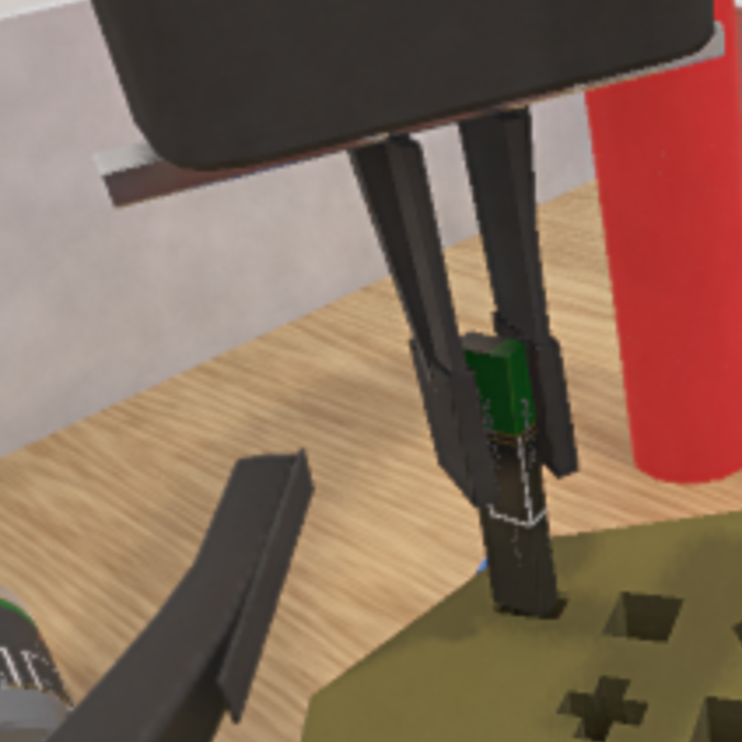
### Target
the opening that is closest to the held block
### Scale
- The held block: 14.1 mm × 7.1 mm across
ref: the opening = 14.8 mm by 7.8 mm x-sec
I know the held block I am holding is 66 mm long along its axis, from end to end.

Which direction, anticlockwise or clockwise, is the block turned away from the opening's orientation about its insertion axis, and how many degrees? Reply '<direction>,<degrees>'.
clockwise,11.9

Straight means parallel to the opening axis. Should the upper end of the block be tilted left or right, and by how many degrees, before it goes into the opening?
Left, 2.6 degrees

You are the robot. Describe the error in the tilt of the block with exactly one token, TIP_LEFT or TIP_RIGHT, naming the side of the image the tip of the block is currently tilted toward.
TIP_LEFT

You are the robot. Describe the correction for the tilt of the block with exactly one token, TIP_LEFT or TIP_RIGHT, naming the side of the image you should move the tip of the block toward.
TIP_RIGHT

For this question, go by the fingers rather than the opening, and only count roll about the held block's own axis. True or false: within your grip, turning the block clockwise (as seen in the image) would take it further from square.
False

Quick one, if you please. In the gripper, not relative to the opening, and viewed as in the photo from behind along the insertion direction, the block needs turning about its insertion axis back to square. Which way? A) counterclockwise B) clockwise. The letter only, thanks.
B
